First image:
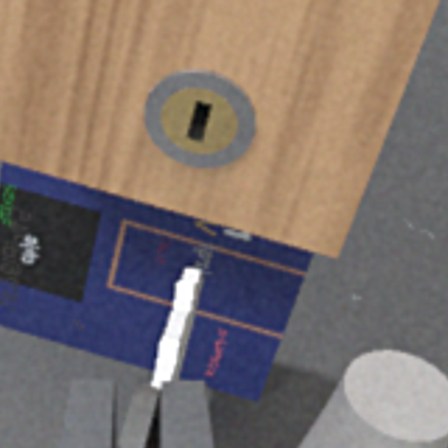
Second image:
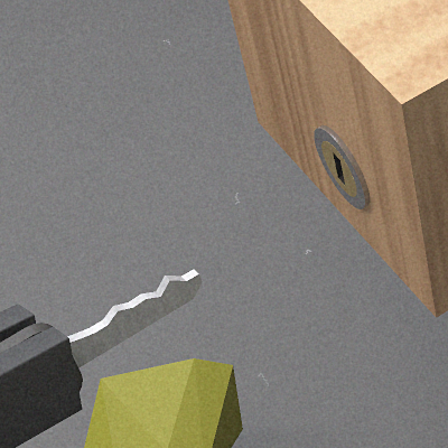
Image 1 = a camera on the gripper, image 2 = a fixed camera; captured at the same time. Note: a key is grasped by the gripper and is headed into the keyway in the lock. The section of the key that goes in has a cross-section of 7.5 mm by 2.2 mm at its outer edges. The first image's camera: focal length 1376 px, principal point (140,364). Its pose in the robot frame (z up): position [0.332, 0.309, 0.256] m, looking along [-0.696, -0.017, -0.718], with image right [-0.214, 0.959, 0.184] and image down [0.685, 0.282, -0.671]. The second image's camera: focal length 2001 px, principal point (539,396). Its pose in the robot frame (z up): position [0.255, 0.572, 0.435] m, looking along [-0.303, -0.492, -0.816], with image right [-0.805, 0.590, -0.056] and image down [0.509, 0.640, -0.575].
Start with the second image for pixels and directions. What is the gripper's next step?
Turn the key 12° clockwise, as seen from its rear end. Move the key 4.7 mm up in the image and 4.4 mm away from the camera. Then slide it straight in.
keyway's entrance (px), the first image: (199,121)
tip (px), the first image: (193,274)
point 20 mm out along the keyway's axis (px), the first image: (176,190)
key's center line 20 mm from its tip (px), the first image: (168,365)
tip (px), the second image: (198,275)
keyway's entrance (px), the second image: (339,169)
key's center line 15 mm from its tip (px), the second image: (136,312)
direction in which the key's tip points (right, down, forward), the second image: [0.80, -0.53, 0.30]
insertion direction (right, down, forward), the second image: [0.81, -0.51, 0.30]
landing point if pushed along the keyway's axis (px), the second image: (355,185)
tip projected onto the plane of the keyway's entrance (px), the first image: (235,130)
